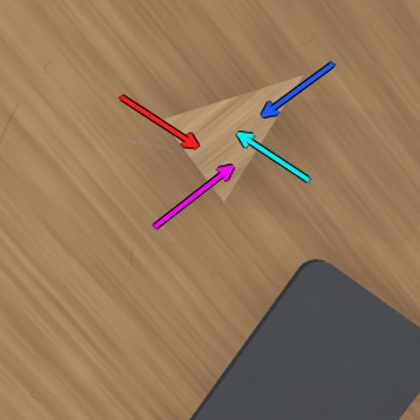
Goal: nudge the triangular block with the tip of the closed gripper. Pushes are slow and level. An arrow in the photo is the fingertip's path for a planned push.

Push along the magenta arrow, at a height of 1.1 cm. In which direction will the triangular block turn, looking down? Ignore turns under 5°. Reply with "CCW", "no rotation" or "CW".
CCW
